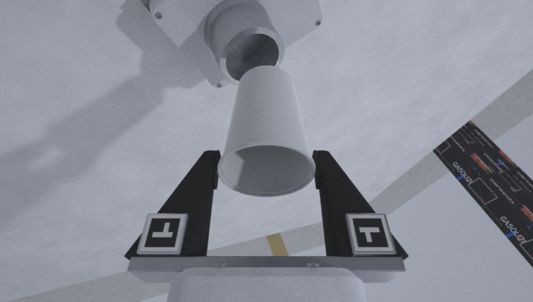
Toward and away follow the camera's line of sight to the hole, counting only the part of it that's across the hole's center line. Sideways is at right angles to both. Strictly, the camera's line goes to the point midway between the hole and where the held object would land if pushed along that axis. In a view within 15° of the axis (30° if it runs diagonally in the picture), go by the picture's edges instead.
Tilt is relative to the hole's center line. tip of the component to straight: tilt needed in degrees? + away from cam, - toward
-11°

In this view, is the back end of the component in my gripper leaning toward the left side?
Yes

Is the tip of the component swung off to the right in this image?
Yes.

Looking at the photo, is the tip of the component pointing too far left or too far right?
It's pointing too far right.

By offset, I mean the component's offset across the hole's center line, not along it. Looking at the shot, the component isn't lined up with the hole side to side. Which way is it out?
Left

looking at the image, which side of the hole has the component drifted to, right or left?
left

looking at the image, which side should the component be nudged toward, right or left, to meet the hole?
right

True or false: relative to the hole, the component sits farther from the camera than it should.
True
